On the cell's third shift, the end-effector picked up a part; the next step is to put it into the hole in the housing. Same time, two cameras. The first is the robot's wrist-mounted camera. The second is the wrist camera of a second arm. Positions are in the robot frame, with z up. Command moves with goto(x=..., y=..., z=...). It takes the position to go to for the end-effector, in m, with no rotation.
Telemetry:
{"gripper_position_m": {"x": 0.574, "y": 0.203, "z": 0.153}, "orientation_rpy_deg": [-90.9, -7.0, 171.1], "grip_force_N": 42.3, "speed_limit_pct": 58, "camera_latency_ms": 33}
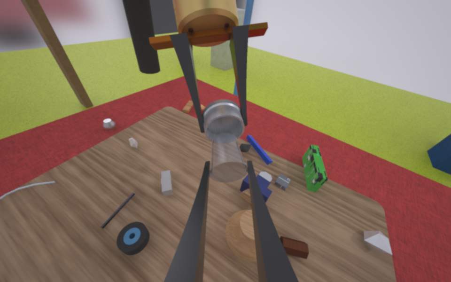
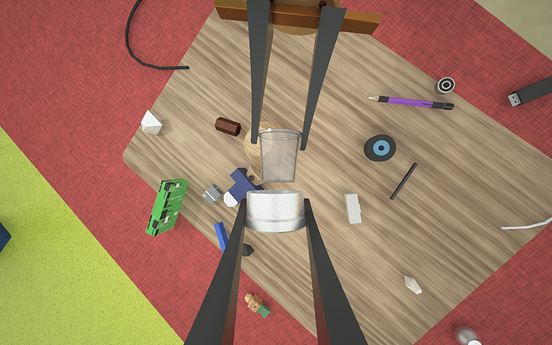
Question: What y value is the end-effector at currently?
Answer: 0.203 m

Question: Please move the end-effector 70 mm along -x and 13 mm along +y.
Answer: goto(x=0.504, y=0.216, z=0.153)
